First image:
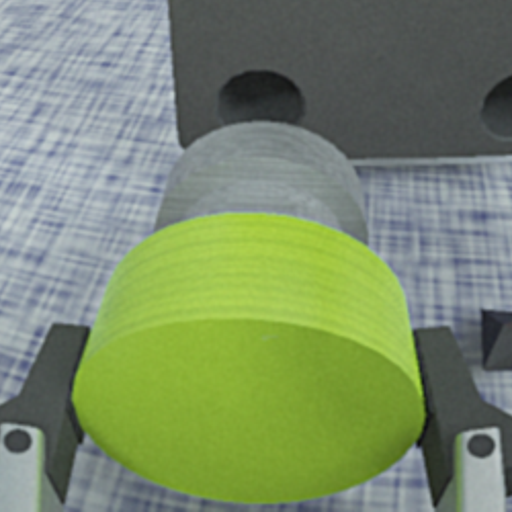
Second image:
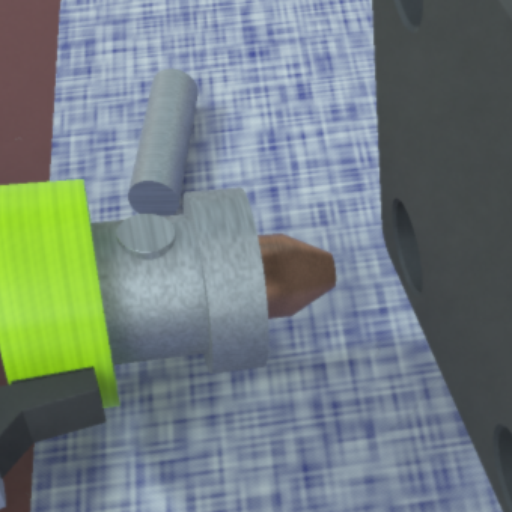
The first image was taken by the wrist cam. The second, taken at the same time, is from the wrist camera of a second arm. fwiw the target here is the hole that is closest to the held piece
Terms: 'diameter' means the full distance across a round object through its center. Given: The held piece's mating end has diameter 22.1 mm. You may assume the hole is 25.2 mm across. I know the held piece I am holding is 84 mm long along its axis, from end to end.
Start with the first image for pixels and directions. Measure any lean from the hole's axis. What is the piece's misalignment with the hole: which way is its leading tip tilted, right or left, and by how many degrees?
Right, 2 degrees

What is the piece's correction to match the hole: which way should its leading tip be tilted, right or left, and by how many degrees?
Left, 2 degrees

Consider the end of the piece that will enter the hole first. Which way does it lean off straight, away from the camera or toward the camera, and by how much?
Away from the camera, 8°

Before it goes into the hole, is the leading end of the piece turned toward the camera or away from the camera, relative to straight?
away

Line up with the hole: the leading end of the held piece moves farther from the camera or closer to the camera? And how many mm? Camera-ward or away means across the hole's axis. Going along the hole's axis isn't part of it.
farther, 0.5 mm

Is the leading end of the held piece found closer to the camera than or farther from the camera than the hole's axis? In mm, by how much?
closer, 0.5 mm
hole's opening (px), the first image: (259, 107)
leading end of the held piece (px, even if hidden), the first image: (266, 156)
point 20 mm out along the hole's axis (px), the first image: (258, 153)
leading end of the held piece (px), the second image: (332, 270)
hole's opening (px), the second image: (406, 247)
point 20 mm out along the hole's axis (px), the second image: (337, 264)
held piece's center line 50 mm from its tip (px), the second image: (143, 290)
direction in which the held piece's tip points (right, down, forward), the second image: [0.96, -0.15, 0.25]
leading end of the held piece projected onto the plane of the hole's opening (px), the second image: (409, 251)
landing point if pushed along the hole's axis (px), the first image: (267, 106)
